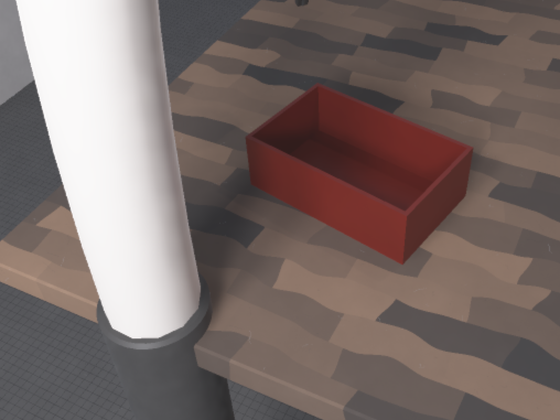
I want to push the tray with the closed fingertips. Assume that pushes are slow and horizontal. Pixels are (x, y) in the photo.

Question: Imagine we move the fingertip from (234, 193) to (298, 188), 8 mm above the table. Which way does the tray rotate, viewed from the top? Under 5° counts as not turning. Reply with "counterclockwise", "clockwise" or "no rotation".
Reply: clockwise
